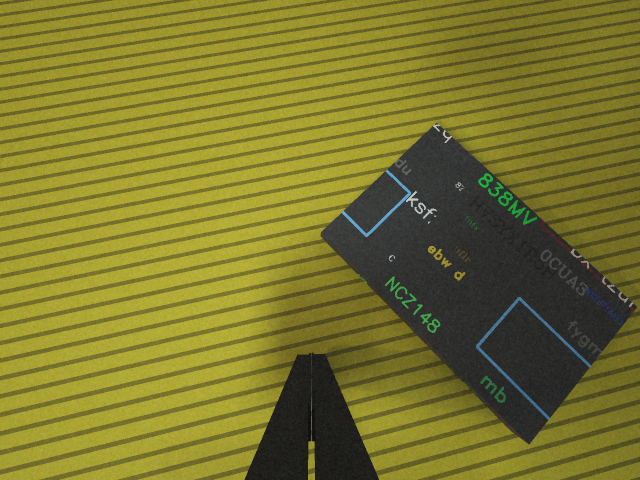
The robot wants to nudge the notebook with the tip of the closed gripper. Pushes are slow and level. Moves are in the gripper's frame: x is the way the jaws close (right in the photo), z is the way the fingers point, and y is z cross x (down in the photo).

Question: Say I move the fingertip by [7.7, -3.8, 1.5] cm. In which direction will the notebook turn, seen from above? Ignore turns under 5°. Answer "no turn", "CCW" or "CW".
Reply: no turn

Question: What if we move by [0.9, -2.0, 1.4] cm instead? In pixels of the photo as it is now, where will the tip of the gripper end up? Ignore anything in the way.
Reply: [328, 315]

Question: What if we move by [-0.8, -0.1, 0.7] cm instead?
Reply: [294, 356]
